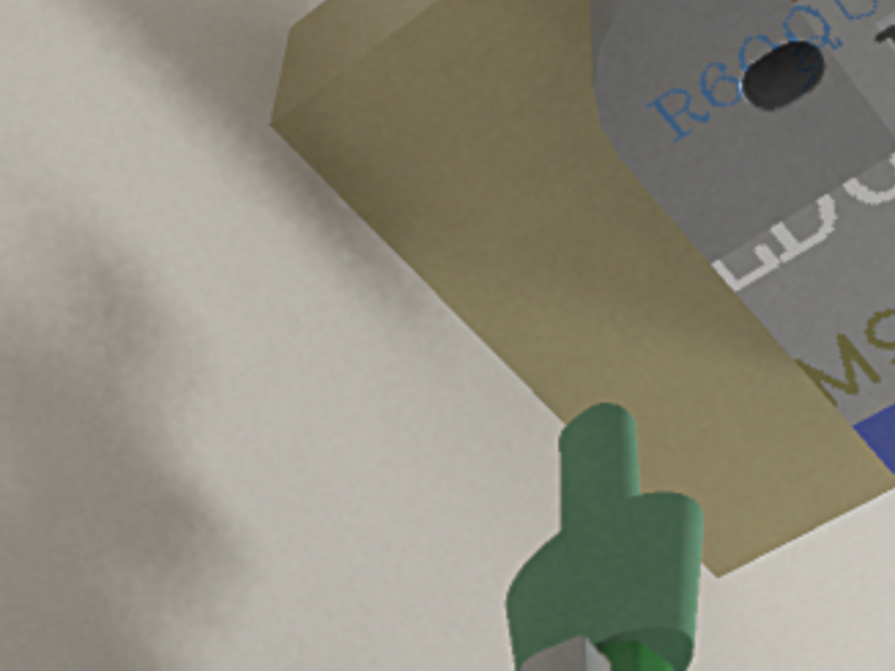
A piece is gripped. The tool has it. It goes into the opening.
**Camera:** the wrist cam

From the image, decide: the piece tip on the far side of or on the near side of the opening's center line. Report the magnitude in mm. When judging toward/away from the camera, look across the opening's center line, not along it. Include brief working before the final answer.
Tip at x=597, y=431, opening at x=783, y=76
Gap along the axis ≈ 21.7 mm
Pushed straight in, it lands at x=590, y=271
Its miss has a component of 166.8 px to the far side
Scale that way ≈ 10.24 px/mm
Offset = 166.8 / 10.24 = 16.3 mm
Answer: Far side, 16.3 mm
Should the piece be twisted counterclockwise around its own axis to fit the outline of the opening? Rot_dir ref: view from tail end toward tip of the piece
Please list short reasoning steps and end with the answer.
Across its tip, its midline runs from x=567, y=453 to x=627, y=408
Matched to the opening, that would run from x=564, y=450 to x=630, y=411
So it's rolled about 8° counterclockwise
Answer: No
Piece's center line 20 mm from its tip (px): x=603, y=614
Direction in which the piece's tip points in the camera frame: [0.06, -0.66, 0.74]
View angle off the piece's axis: 40 deg
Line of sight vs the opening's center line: 30 deg
